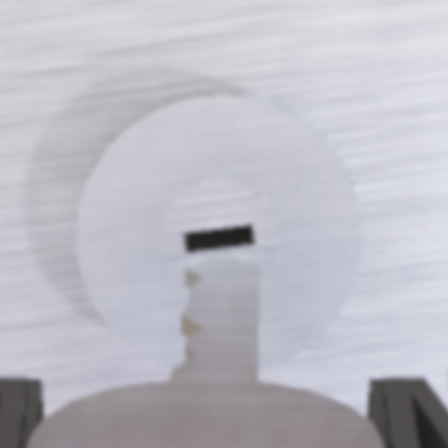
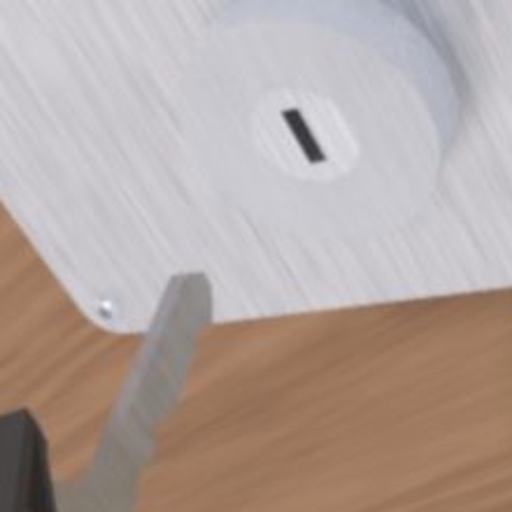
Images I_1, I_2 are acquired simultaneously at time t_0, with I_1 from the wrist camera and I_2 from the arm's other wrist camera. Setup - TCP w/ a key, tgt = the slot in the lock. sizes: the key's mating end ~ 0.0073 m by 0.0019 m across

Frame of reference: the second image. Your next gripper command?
Tilt the key's back end 5° left and 3° away from the camera, pivoting on its leading end. Turn it 7° counterclockwise, as seen from its back end. Move the key 2.3 mm right and 1.2 mm towards the camera. Then slide it straight in.
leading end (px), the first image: [223, 266]
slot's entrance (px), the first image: [219, 238]
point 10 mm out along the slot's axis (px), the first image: [218, 258]
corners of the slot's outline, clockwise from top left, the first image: [182, 232], [253, 223], [255, 245], [185, 253]
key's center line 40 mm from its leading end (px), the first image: [207, 436]
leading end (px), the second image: [200, 279]
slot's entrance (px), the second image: [304, 136]
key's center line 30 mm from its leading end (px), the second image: [109, 499]
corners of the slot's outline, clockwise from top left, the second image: [279, 111], [297, 107], [328, 160], [310, 163]
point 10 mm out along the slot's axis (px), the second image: [273, 192]
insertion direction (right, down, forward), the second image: [0.43, -0.71, 0.56]
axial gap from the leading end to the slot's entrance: 24.9 mm
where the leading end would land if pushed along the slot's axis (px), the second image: [282, 133]
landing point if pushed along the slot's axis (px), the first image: [225, 216]

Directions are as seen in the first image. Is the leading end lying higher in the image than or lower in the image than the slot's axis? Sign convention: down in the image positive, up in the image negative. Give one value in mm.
-2.5

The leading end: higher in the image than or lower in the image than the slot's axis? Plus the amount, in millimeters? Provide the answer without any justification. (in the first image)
higher, 2.5 mm
